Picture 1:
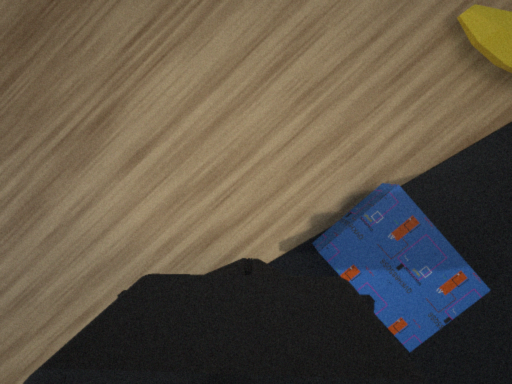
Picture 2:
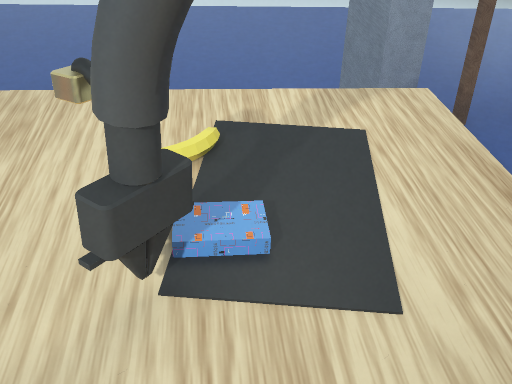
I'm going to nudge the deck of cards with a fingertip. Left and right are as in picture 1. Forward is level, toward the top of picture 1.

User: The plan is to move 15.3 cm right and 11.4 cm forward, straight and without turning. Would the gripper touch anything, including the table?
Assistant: No.

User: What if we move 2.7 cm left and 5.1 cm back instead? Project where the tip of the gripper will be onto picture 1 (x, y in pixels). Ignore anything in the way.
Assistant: (214, 328)

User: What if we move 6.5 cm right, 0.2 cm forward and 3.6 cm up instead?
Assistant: (362, 287)

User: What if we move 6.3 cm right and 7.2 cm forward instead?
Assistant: (340, 164)

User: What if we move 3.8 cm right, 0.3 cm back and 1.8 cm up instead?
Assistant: (307, 280)
